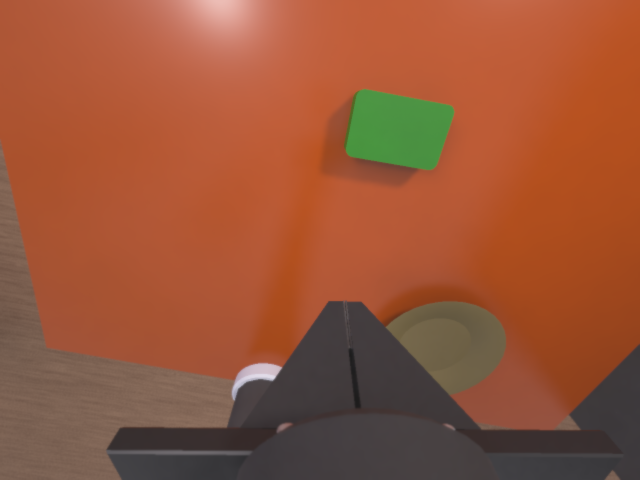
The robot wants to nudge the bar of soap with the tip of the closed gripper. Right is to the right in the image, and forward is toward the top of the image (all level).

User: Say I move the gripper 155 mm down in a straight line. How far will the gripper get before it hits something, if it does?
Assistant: All the way
